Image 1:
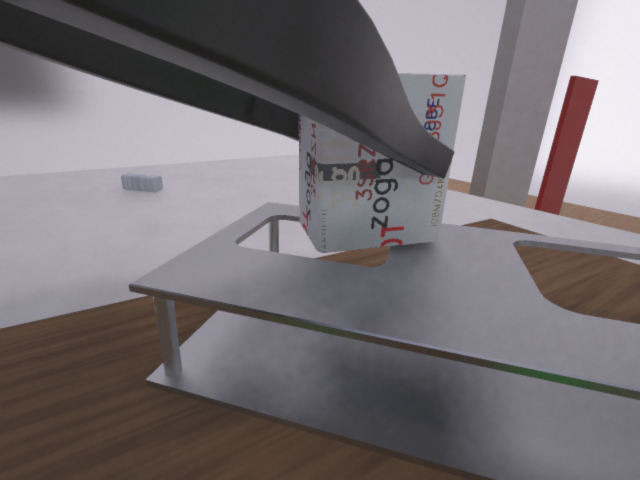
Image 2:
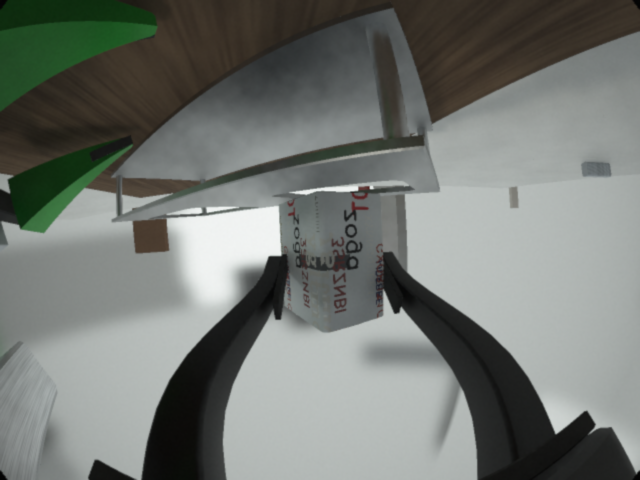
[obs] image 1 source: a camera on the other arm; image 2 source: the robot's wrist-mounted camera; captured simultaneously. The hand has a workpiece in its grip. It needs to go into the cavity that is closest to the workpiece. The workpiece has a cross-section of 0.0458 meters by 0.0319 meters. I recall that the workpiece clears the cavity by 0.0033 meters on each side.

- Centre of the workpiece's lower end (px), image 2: [324, 199]
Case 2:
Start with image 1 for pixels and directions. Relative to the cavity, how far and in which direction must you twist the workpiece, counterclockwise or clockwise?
Twist it 32° clockwise.
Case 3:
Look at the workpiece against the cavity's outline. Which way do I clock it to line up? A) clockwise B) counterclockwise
A
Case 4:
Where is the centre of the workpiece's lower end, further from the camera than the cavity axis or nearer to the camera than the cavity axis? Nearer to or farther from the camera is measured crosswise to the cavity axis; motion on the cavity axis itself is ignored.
Further
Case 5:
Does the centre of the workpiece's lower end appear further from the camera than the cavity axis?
Yes
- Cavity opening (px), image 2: [346, 191]
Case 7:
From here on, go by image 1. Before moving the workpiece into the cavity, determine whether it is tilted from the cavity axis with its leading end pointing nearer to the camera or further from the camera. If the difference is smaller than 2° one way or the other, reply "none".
Further
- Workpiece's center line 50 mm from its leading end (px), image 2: [329, 303]
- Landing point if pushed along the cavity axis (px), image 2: [324, 196]
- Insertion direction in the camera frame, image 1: [-0.04, 0.93, 0.37]
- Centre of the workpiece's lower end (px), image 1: [365, 230]
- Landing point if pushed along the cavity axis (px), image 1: [365, 233]
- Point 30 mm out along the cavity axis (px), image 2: [350, 264]
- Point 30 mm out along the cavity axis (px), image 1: [322, 153]
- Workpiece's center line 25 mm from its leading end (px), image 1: [370, 164]
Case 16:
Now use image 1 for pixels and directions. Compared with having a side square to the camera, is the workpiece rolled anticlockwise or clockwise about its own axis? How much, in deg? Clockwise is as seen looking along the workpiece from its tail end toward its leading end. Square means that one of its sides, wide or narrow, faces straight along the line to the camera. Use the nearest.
Anticlockwise, 24°
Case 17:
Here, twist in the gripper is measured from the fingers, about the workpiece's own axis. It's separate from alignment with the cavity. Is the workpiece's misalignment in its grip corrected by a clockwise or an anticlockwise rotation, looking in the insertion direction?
Anticlockwise
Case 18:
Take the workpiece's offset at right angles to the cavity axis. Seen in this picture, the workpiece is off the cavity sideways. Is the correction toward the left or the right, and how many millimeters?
Toward the left, 17.3 mm
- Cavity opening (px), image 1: [318, 236]
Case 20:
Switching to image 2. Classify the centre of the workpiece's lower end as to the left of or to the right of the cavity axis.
Left
